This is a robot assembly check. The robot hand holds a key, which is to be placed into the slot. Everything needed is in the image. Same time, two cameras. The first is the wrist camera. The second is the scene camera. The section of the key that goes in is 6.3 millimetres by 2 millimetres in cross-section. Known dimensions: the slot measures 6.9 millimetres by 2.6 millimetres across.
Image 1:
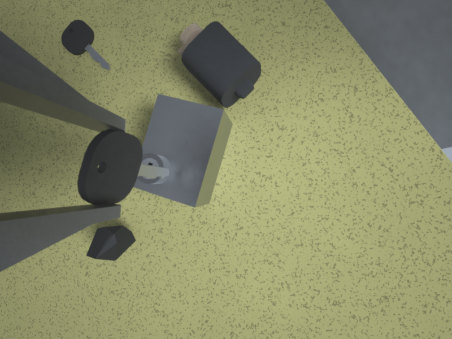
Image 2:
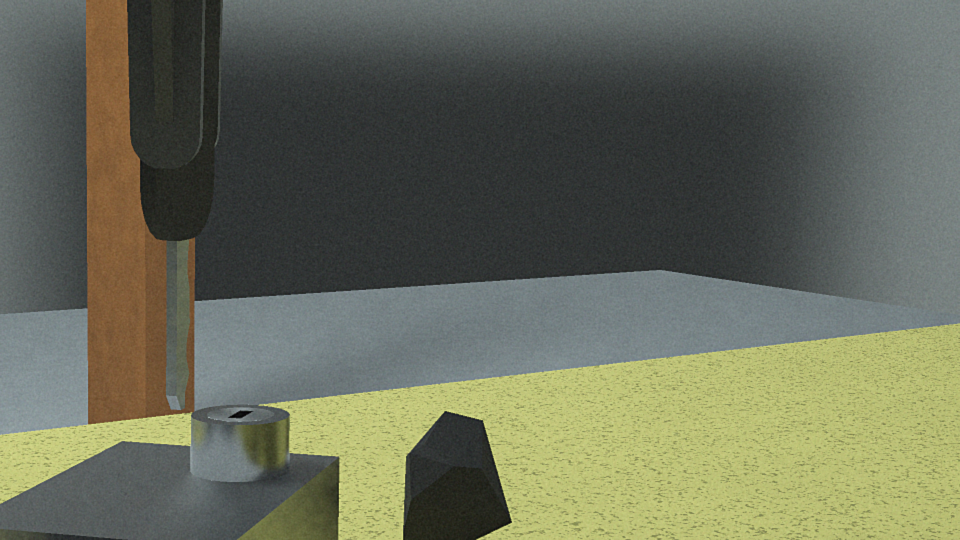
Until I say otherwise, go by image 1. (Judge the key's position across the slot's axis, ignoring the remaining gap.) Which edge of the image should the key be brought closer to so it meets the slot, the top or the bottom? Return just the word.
top
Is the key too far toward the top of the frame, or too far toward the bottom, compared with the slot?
Too far toward the bottom
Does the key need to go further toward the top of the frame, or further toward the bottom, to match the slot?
Further toward the top
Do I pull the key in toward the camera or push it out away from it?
Push it out away from the camera, 12.0 mm.
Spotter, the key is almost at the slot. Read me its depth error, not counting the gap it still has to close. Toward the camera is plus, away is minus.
+12.0 mm
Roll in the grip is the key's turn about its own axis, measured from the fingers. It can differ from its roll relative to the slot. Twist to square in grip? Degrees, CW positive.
-15°
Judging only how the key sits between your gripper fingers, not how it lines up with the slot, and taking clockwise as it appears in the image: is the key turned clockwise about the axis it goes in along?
Yes
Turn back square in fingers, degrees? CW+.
-15°
